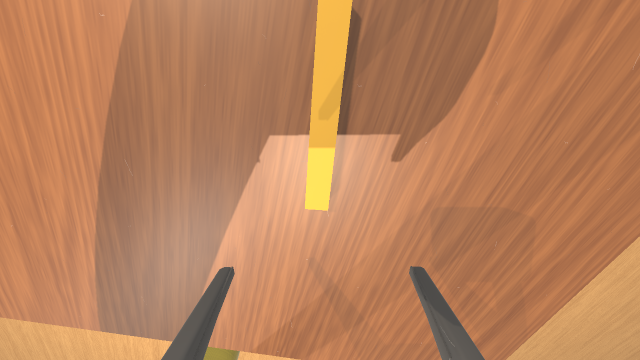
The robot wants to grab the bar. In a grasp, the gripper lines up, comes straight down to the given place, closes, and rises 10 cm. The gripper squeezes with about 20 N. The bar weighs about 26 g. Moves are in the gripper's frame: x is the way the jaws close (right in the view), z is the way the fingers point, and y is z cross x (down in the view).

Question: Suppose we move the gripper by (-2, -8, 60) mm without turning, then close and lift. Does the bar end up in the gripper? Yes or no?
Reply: No

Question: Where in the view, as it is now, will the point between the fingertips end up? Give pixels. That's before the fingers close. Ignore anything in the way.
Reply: (318, 194)

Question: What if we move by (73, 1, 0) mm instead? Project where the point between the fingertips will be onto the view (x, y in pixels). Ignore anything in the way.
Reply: (468, 270)

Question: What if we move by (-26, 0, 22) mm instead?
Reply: (276, 239)

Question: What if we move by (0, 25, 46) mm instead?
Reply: (321, 244)

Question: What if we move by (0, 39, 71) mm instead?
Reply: (321, 236)

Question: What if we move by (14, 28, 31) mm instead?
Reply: (343, 264)

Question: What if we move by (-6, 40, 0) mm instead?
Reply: (310, 320)

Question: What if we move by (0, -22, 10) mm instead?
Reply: (321, 220)
